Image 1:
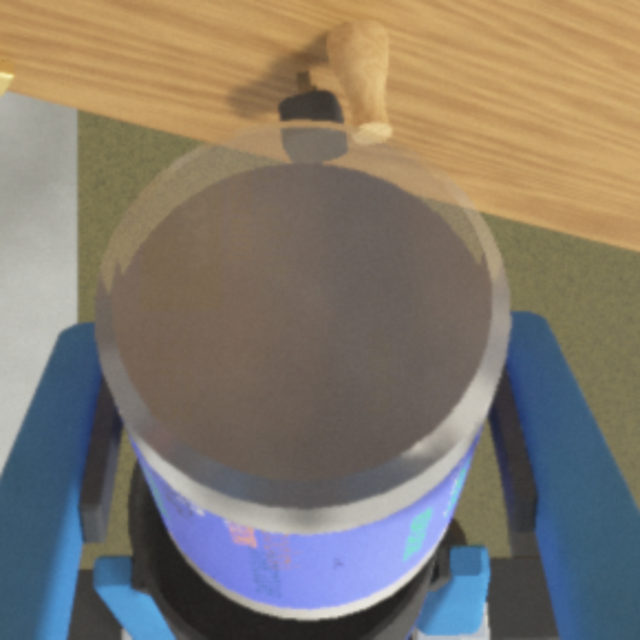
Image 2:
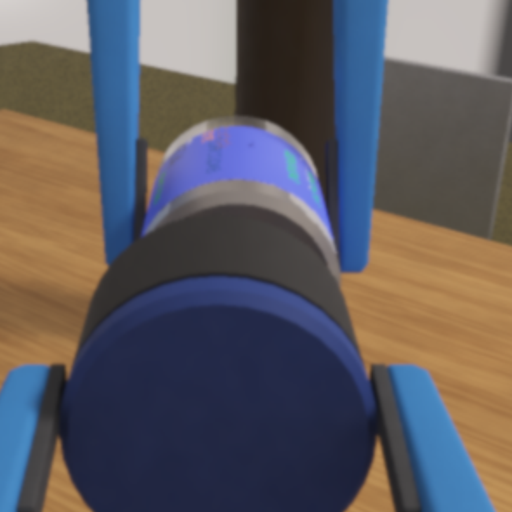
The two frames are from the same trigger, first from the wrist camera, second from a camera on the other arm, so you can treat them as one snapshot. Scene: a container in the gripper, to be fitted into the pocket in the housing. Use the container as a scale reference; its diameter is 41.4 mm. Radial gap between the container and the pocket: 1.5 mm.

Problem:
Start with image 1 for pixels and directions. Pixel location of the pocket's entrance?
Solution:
(284, 498)
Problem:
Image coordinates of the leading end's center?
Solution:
(306, 459)
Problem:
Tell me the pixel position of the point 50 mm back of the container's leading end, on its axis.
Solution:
(302, 317)
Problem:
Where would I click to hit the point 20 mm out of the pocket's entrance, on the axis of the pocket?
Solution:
(278, 455)
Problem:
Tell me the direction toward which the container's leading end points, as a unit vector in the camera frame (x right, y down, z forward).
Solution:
[0.02, 0.55, 0.84]
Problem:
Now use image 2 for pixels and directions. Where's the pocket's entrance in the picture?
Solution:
(217, 338)
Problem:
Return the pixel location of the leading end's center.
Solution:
(236, 292)
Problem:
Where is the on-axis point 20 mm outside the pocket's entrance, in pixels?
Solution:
(217, 291)
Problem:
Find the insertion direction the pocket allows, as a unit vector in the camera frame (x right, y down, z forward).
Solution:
[-0.01, 0.32, -0.95]
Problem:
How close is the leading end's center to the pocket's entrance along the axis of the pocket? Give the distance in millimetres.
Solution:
18.8 mm
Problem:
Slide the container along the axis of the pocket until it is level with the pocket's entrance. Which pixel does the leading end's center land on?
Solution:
(238, 336)
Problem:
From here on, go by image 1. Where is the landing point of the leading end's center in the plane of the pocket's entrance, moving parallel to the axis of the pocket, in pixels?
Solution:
(309, 499)
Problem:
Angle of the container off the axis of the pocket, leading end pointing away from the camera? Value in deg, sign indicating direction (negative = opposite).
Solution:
1
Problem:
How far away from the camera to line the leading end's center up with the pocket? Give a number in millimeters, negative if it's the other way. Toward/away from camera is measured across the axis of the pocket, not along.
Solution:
0.6
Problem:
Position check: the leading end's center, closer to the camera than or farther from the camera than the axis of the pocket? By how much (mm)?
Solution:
Closer, 0.6 mm
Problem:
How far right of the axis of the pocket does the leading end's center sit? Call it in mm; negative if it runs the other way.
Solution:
3.7
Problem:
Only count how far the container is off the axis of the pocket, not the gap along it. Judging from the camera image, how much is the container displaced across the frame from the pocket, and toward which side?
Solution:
3.7 mm toward the right
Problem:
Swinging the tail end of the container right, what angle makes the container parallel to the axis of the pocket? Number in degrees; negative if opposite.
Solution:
-1
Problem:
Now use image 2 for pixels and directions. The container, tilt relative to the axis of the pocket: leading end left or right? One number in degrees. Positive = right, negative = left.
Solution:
-1
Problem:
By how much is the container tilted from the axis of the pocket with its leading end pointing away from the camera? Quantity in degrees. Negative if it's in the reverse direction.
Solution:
1
